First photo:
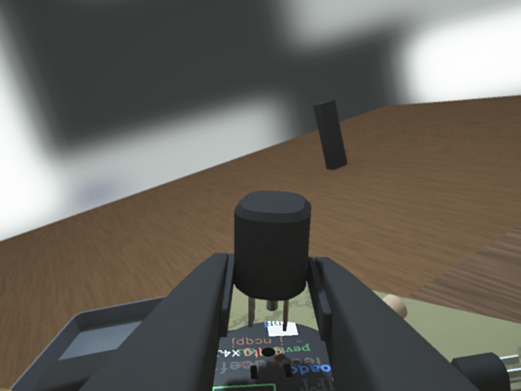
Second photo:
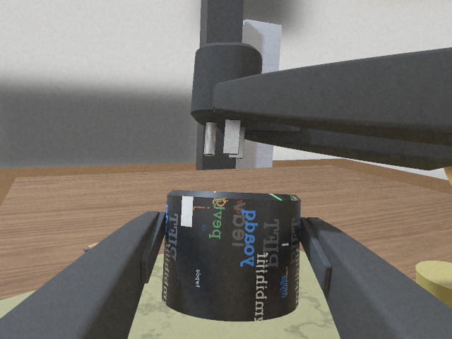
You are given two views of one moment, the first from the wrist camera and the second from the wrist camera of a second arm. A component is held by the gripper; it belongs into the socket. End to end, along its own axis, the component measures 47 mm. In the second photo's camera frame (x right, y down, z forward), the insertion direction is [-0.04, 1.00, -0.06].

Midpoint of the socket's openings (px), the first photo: [269, 361]
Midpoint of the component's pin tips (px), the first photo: [269, 317]
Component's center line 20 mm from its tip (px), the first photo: [271, 270]
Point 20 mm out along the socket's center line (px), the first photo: [269, 315]
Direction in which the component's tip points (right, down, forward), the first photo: [-0.02, 0.95, 0.30]
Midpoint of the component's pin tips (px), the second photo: [222, 156]
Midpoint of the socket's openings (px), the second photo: [234, 192]
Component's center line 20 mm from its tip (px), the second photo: [225, 111]
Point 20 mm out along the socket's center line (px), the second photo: [235, 146]
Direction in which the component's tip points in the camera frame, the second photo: [-0.07, 0.99, -0.09]
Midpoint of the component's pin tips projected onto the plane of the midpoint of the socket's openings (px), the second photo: [220, 191]
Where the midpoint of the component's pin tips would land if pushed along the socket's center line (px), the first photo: [269, 351]

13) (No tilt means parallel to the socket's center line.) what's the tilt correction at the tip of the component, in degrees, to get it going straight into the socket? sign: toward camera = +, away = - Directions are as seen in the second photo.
-2°

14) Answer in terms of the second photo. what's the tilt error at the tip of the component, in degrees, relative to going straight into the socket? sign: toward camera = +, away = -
+2°

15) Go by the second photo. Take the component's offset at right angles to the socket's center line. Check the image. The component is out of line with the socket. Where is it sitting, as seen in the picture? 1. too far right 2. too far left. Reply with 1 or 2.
2

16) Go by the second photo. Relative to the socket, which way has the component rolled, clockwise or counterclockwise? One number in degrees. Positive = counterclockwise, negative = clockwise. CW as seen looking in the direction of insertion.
-13

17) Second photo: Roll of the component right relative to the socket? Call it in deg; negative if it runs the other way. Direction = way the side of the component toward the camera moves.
-13

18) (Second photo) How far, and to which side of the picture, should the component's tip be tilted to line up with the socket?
2° to the right

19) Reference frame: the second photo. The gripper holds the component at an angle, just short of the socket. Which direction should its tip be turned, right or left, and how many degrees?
Right, 2 degrees

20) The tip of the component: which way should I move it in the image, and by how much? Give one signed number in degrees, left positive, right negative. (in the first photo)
-2°

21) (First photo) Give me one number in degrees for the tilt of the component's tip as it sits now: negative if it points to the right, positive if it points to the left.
+2°
